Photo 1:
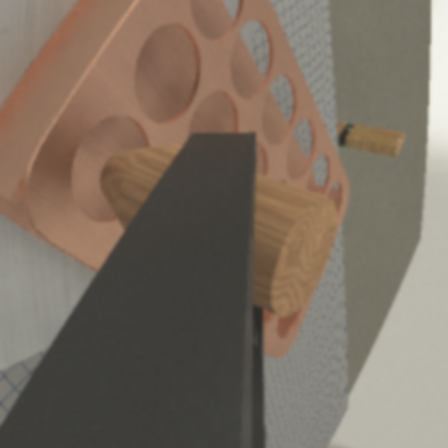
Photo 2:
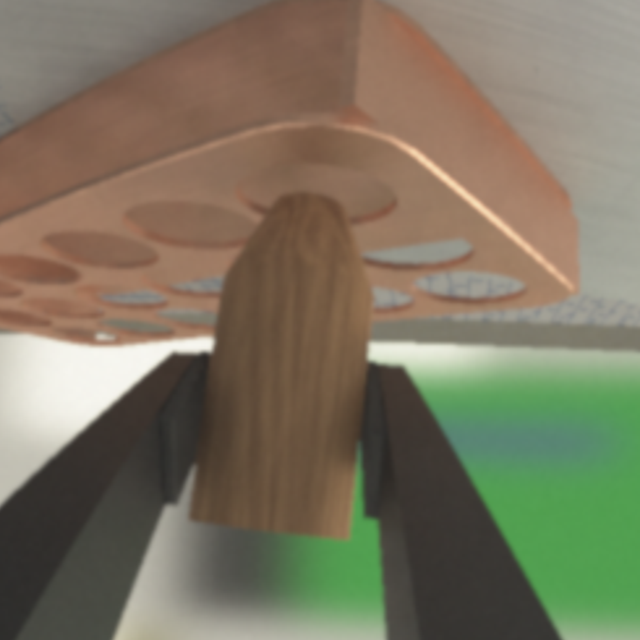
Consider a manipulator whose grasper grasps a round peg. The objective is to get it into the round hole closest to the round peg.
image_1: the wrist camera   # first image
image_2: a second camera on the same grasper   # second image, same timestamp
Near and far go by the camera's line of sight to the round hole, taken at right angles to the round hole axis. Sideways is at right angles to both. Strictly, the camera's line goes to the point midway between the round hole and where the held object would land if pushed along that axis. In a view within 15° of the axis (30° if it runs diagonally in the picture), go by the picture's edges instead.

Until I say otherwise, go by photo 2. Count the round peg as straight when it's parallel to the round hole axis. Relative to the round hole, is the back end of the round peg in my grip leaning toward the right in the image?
No
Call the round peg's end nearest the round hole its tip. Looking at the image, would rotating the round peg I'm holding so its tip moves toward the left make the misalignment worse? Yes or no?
No
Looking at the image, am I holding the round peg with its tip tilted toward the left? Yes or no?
No
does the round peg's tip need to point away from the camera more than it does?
no
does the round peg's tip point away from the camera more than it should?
yes
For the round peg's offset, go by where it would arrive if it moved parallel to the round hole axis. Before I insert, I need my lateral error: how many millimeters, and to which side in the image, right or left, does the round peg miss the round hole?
0.9 mm, left
